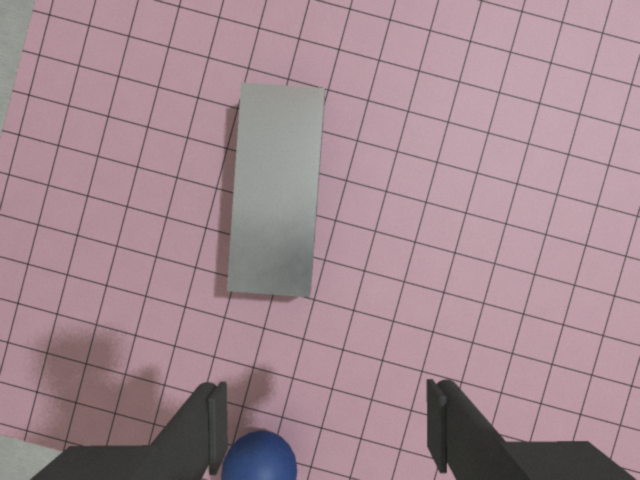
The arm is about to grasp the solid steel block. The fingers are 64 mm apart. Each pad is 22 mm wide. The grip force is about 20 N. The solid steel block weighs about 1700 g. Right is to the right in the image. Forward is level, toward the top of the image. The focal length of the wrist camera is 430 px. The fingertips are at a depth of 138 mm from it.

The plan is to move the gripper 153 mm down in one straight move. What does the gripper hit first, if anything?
Nothing

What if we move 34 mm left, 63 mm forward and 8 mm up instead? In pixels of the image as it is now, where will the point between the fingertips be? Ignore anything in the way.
(212, 215)

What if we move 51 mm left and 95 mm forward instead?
(165, 117)

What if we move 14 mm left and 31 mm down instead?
(290, 380)

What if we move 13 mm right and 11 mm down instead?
(363, 401)

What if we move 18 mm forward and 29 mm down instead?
(326, 335)

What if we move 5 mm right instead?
(341, 413)

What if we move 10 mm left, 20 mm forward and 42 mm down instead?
(301, 324)

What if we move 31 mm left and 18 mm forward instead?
(229, 358)
